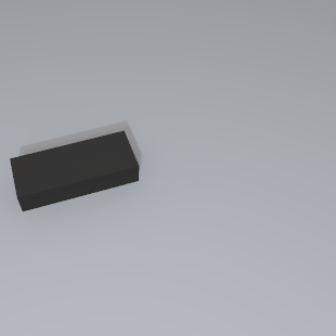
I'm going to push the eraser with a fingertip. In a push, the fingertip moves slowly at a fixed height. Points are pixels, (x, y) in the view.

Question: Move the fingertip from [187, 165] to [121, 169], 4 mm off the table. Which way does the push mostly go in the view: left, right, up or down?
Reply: left

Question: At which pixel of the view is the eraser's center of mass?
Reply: [74, 169]

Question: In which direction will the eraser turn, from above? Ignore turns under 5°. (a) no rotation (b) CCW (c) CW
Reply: a
